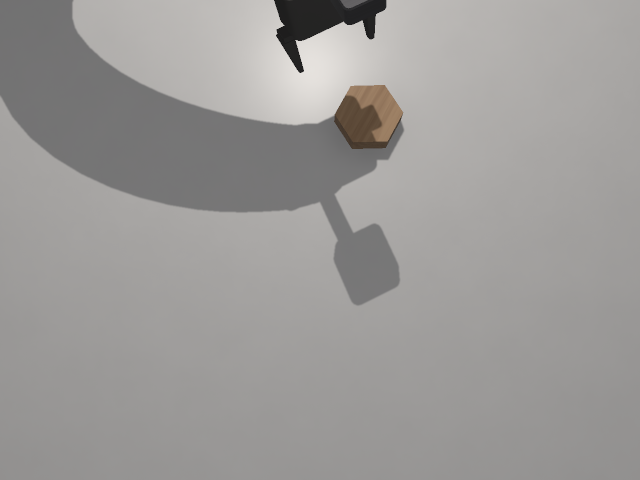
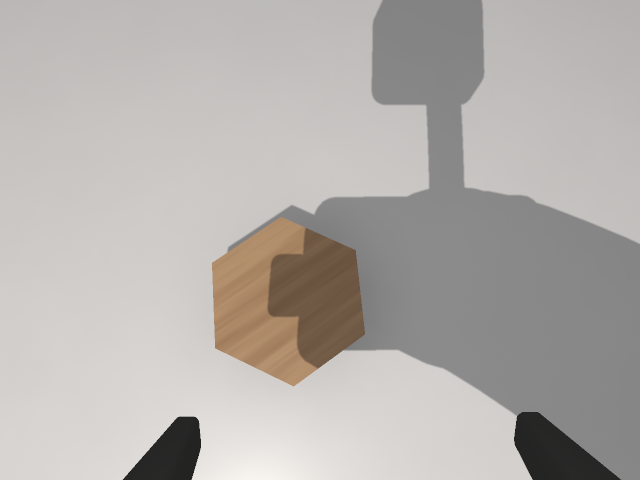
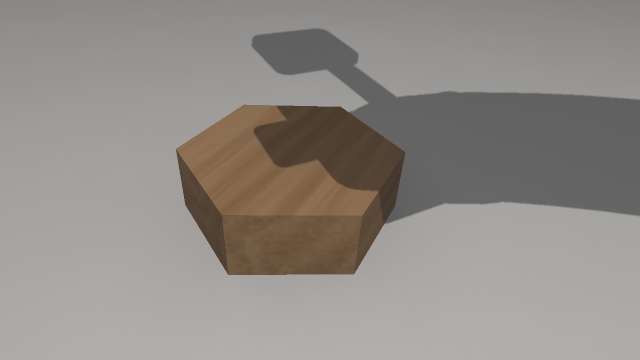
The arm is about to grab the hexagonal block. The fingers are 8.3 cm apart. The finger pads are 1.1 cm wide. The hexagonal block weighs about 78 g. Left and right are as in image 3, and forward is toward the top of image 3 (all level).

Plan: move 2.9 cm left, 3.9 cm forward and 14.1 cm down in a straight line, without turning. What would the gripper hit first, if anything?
The hexagonal block
